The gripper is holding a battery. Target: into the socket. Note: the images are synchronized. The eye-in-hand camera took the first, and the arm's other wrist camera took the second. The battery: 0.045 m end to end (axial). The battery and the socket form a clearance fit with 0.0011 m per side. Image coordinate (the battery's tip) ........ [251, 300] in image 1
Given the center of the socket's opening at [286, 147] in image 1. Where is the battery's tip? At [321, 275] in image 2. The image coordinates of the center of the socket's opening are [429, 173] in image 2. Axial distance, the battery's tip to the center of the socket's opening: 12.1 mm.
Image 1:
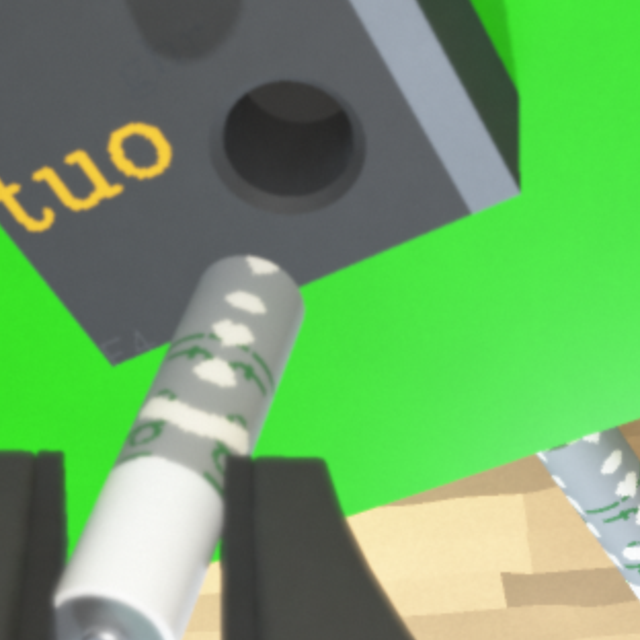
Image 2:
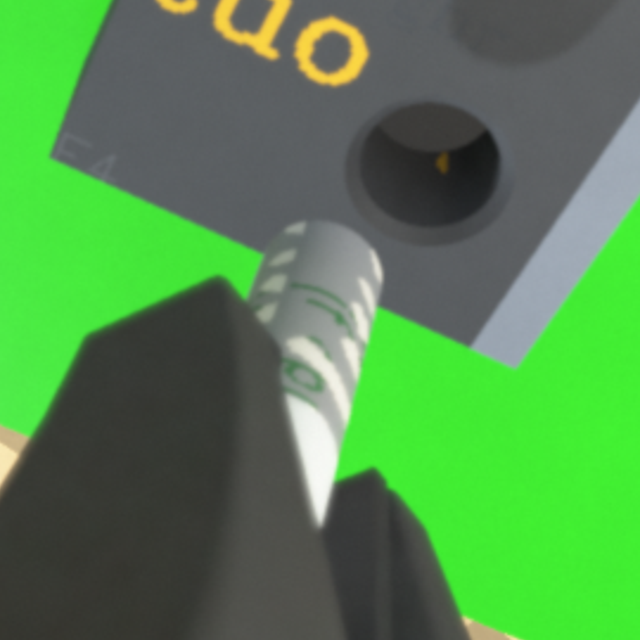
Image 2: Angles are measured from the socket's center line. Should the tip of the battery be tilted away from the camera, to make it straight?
No
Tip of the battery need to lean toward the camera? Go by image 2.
Yes
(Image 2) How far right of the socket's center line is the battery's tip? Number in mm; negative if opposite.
-9
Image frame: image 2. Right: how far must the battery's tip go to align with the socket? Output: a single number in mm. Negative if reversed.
+9
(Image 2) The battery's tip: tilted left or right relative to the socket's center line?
Right
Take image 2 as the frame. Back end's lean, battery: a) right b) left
b
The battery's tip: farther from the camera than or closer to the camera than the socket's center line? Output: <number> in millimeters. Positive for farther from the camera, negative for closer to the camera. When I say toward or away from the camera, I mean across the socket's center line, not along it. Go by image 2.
+4
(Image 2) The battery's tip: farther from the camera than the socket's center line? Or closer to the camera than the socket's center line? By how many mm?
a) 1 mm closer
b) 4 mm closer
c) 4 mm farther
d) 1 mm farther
c
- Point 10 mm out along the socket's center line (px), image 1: [276, 206]
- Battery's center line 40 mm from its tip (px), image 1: [124, 601]
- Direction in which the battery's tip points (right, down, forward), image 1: [0.28, -0.69, 0.66]
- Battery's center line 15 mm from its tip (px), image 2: [294, 359]
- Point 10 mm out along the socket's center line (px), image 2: [426, 233]
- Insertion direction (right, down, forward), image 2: [0.08, -0.64, 0.76]
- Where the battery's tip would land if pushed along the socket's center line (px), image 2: [330, 201]
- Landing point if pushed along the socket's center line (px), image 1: [264, 226]
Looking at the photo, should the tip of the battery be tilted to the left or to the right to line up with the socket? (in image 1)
To the left.
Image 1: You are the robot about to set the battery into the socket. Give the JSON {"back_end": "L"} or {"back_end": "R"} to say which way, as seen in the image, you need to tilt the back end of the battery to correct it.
{"back_end": "R"}
